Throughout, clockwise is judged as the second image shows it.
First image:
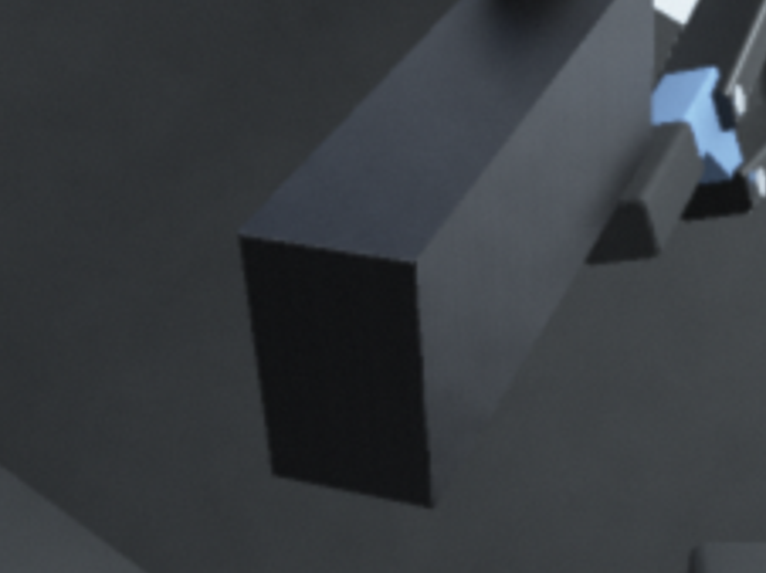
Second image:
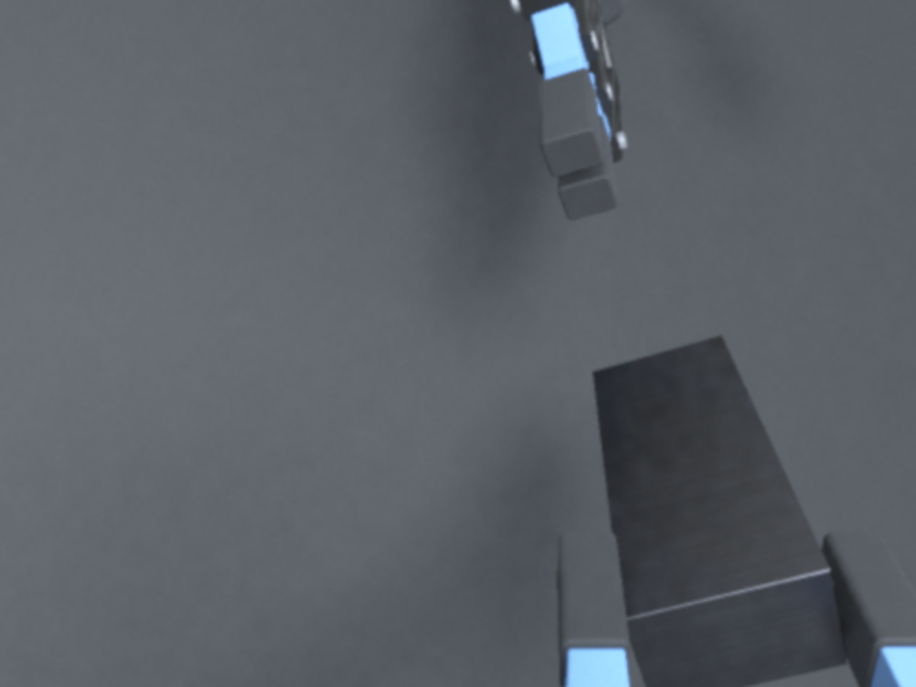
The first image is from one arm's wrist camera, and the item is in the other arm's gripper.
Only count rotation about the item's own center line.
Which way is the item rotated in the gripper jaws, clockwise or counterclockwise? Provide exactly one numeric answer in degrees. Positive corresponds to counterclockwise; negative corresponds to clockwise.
17
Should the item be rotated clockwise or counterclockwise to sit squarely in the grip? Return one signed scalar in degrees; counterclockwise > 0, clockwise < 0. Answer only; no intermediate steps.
-17
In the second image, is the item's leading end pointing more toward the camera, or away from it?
away
